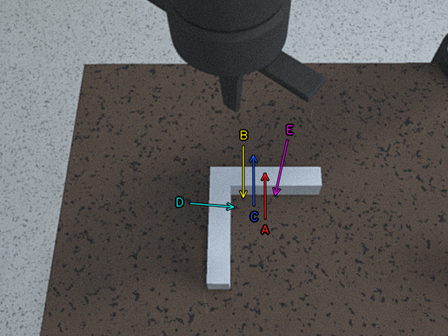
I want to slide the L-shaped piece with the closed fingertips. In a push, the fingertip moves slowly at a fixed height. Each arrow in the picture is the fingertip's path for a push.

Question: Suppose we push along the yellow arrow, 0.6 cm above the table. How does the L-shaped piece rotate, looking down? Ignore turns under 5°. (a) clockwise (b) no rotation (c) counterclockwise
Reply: b
